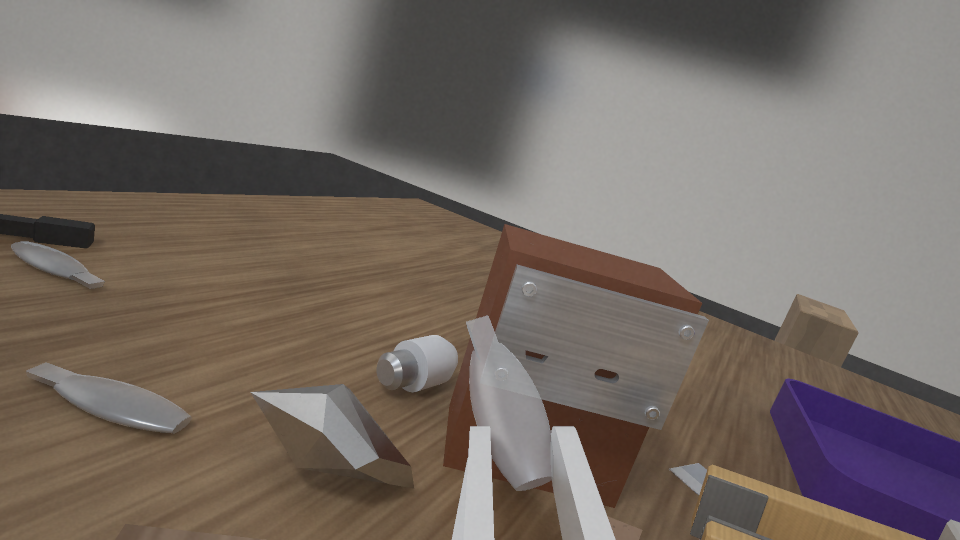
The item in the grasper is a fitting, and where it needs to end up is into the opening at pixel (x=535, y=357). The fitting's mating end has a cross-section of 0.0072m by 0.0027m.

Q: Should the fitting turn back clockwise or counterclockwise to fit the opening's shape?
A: clockwise
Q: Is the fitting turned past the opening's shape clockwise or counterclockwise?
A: counterclockwise
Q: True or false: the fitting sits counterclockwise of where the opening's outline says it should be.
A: True.
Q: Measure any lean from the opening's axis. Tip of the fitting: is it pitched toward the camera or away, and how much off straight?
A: Toward, 23°
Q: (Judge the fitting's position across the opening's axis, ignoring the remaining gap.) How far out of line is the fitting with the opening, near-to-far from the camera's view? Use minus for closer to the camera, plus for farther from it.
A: -16 mm
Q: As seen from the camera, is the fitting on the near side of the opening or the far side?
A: near
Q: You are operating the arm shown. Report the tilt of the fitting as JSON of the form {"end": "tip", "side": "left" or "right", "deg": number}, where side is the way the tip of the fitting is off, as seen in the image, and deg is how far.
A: {"end": "tip", "side": "left", "deg": 11}
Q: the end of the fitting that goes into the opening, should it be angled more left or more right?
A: right
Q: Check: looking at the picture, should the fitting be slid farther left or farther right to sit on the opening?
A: Farther right
